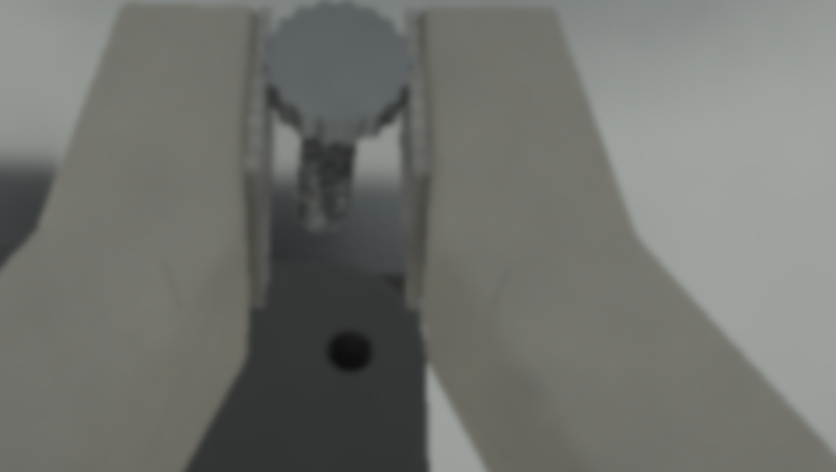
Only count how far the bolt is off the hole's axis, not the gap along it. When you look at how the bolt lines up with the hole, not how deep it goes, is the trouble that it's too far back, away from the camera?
No
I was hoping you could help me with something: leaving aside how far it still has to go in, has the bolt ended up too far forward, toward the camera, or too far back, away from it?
forward
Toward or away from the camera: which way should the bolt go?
Away from the camera
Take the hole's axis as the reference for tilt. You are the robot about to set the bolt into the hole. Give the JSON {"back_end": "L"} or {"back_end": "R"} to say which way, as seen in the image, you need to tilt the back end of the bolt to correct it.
{"back_end": "L"}
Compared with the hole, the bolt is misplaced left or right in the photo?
Left
